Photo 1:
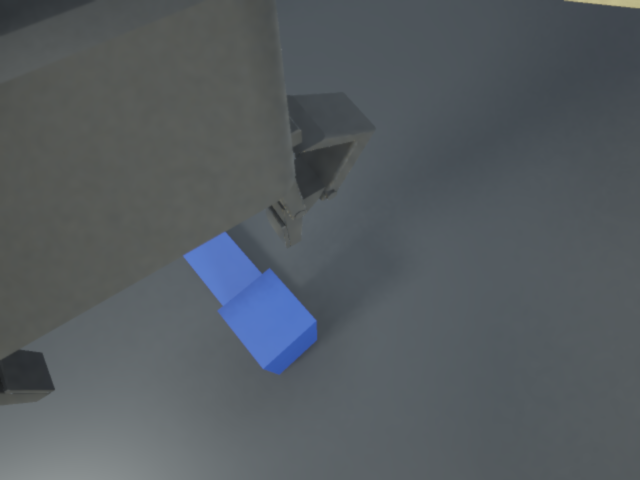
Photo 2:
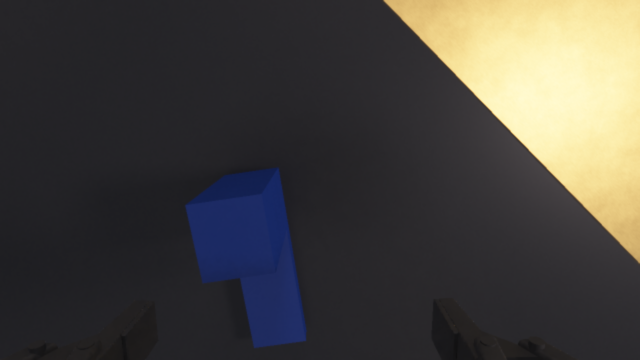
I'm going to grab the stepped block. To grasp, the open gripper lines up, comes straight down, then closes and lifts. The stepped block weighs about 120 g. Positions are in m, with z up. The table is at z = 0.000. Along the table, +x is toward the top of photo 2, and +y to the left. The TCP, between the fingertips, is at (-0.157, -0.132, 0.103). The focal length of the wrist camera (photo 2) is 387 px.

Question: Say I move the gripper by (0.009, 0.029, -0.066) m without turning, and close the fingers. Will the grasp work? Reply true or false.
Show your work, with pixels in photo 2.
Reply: Open fingertips: (152, 241) and (347, 239)
Their height above the table: 0.037 m
Way in: clear.
The fingers overlap it by 0.038 m from their tips.
Width at the pads: 0.035 m
Once gripped, the pads press on it head-on.
Weight: about 120 g
Center of mass: (253, 236), 0.002 m horizontally from the middle of where it's gripped
The pads can hold that.
Answer: true

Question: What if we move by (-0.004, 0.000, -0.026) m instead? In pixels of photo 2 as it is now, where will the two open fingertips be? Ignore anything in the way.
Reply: (180, 298) and (415, 297)

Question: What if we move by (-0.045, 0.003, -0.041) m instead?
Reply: (190, 356) and (398, 355)
